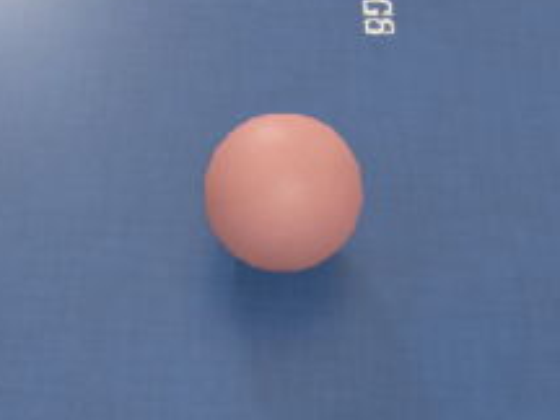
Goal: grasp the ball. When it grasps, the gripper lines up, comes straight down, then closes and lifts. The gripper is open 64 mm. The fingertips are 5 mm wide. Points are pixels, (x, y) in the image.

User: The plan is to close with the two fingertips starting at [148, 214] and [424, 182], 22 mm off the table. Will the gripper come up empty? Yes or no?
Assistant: No
